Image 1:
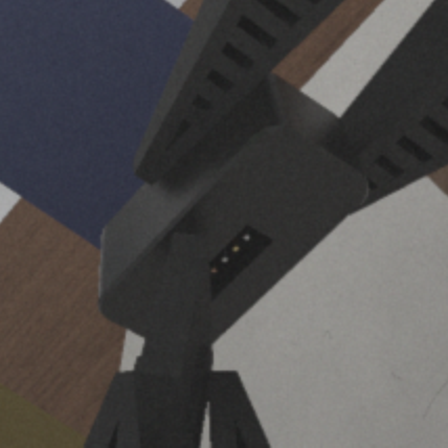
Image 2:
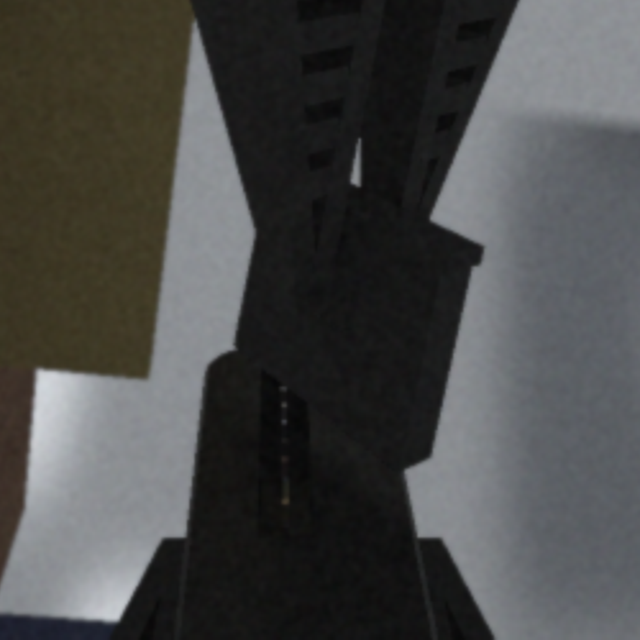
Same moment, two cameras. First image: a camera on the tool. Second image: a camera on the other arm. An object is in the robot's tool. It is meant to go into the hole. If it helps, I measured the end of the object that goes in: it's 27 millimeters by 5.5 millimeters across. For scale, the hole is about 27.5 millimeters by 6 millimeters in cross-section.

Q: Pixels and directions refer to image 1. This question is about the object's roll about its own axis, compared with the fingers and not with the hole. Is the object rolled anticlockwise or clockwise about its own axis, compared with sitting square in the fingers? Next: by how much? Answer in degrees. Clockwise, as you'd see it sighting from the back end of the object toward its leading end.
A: anticlockwise, 2°
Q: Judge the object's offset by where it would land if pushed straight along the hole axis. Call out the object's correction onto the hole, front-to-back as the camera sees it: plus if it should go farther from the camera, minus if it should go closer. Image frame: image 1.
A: +3.7 mm
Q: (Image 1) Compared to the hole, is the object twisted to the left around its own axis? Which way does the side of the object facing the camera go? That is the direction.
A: yes
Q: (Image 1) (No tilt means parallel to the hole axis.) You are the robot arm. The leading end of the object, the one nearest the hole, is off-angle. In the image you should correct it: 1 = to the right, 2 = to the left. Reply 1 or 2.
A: 2
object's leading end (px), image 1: [194, 298]
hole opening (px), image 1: [209, 283]
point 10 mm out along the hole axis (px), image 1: [215, 336]
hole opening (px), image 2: [284, 438]
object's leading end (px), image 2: [323, 399]
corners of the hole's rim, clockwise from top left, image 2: [260, 363], [305, 361], [316, 537], [257, 539]
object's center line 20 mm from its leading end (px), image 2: [358, 232]
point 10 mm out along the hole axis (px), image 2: [284, 363]
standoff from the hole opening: 5.8 mm
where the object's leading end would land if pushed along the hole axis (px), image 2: [323, 443]
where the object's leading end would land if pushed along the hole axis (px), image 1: [192, 268]
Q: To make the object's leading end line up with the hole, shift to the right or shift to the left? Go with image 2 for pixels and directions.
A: left
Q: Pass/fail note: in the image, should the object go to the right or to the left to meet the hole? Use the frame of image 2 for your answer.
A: To the left
